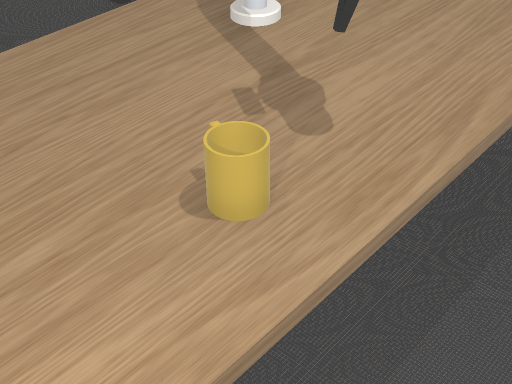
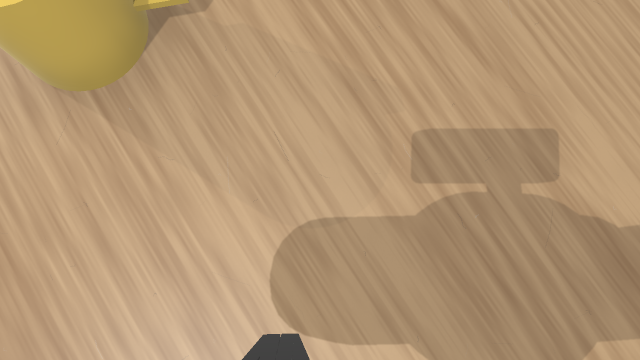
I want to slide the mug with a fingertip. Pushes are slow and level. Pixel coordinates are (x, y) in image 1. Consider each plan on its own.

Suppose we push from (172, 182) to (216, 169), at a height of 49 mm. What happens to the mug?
It slides along with almost no turn.

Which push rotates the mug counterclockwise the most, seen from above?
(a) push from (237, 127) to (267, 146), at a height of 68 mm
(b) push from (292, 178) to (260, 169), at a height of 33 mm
(b)
